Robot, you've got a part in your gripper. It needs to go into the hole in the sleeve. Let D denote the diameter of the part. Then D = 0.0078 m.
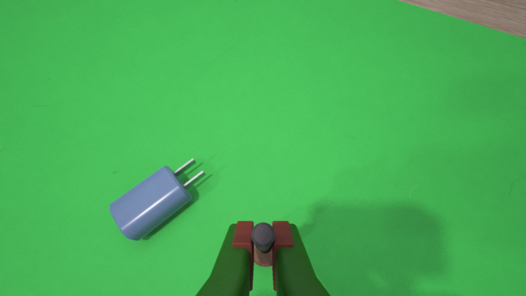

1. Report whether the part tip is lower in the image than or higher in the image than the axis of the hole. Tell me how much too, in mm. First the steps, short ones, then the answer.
Lower end at (262, 243), hole at (265, 245)
Gap along the axis ≈ 6.4 mm
Pushed straight in, it lands at (263, 244)
Its miss has a component of 1.0 px toward the top of the picture
Scale that way ≈ 1.9 px/mm
Offset = 1.0 / 1.9 = 0.5 mm
Final answer: higher, 0.5 mm
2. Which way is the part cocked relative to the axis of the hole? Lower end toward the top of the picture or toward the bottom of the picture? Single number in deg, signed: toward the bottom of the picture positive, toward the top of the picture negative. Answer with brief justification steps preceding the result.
Lower end at (262, 243)
50 mm back along its center line: (263, 236)
If it were straight, that would be at (259, 236)
The difference has a component of 0.3 px toward the top of the picture
At about 3.06 px/mm, that's 0.3 / 3.06 = 0.1 mm
Its top leans asin(0.1 / 50) = 0° that way
Final answer: 0
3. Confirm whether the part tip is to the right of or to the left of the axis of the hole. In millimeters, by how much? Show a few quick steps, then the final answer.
Lower end at (262, 243), hole at (265, 245)
Gap along the axis ≈ 6.4 mm
Pushed straight in, it lands at (263, 244)
Its miss has a component of 2.0 px to the left
Scale that way ≈ 1.75 px/mm
Offset = 2.0 / 1.75 = 1.1 mm
Final answer: left, 1.1 mm
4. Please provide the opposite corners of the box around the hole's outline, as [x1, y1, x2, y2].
[258, 237, 272, 253]
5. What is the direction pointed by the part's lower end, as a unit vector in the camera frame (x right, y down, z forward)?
[0.00, 0.43, 0.90]
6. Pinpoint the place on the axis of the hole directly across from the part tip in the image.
(265, 244)
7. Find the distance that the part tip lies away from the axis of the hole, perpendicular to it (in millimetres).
1.3 mm
